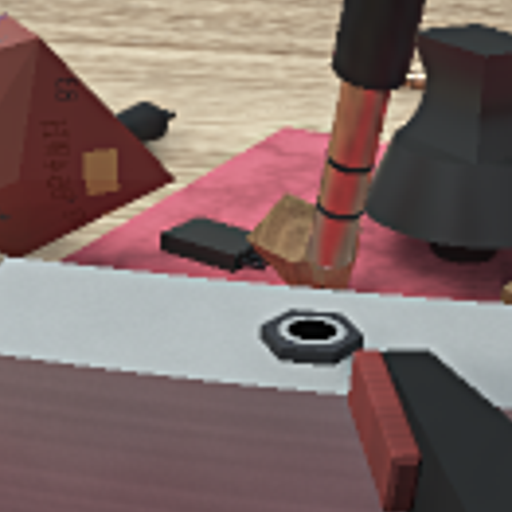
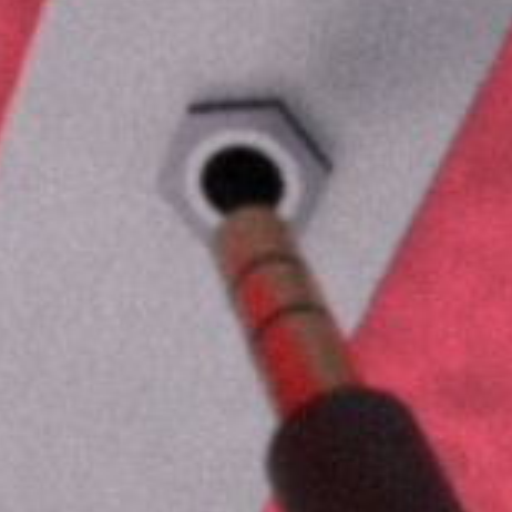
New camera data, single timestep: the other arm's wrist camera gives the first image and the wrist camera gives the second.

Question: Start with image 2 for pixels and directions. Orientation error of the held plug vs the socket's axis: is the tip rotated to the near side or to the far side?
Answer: Far side
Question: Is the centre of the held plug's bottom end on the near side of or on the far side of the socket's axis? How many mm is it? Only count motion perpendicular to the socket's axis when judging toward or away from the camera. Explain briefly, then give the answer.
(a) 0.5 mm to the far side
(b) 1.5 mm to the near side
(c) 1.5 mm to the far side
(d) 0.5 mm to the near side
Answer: Image 2: tip at (250, 240), socket at (242, 183)
Image 1: tip at (327, 259), socket at (312, 330)
Let g be the gap along the axis, d the offset away from image 2's camera, and s the offset to the right in image 2
s ≈ 1.7 mm
In image 2 it looks 3.9 mm out along the axis: 0.45 g + 0.89 d - 0.01 s = 3.9
In image 1 it looks 9.8 mm out along the axis: 0.9 g - 0.03 d - 0.43 s = 9.8
Solving: g = 11.7 mm, d = -1.5 mm
Answer: b
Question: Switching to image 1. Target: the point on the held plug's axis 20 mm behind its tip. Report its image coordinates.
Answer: (355, 137)
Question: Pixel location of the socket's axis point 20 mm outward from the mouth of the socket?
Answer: (320, 196)
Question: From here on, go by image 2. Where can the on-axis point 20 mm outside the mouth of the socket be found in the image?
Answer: (209, 305)
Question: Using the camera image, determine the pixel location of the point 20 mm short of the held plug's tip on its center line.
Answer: (308, 372)
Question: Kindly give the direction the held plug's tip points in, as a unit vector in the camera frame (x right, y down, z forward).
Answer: [-0.30, -0.50, 0.81]
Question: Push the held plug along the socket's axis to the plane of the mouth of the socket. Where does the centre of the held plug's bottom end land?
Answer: (266, 174)
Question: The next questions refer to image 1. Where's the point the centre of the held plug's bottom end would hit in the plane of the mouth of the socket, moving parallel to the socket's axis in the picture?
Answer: (322, 335)
